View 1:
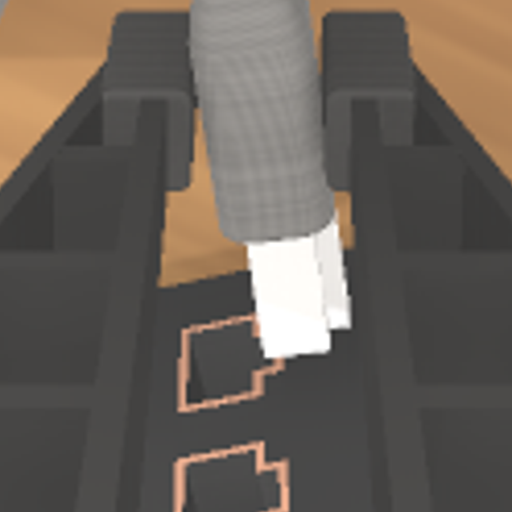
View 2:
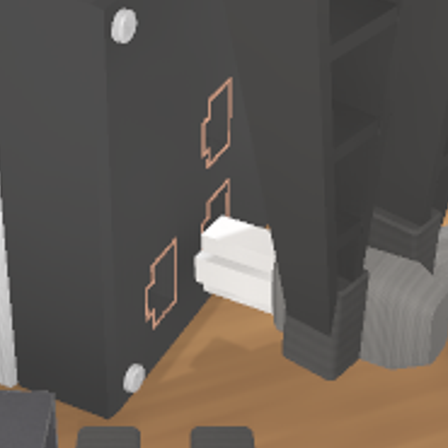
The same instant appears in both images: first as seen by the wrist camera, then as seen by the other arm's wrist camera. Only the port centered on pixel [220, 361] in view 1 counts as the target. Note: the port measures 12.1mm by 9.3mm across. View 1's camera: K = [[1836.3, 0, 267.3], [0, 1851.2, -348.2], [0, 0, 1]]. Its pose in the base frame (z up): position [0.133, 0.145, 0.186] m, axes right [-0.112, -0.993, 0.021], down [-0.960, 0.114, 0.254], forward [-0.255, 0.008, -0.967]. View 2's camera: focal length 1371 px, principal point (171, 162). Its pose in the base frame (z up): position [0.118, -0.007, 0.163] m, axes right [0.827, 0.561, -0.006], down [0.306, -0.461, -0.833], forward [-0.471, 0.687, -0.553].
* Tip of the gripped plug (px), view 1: (296, 318)
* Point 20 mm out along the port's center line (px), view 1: (175, 192)
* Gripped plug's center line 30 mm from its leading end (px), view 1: (256, 61)
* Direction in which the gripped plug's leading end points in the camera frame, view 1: [0.14, 0.94, 0.30]
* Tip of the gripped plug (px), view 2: (211, 252)
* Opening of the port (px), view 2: (217, 220)
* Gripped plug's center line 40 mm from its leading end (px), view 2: (429, 324)
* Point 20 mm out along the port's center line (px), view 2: (322, 252)
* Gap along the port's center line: 3 mm
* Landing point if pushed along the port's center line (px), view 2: (195, 247)
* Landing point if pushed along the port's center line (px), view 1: (302, 344)
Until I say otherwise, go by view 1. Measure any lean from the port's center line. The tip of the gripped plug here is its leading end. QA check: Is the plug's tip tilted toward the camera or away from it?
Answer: The tip is tilted 4° away from the camera.
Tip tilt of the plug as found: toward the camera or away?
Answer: As found, the tip is tilted 4° away from the camera.
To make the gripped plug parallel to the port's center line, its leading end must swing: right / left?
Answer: Right
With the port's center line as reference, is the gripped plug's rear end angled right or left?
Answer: Right
